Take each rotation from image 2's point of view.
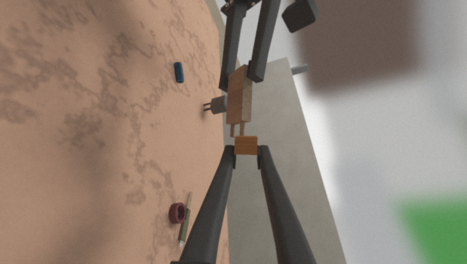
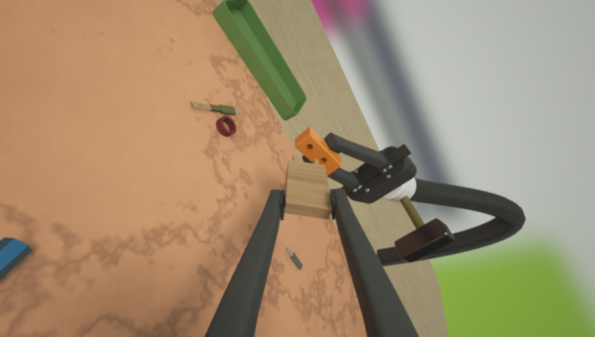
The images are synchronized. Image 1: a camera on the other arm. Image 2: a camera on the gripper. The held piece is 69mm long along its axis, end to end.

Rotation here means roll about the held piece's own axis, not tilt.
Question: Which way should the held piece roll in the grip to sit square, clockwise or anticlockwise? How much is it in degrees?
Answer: 13 deg anticlockwise
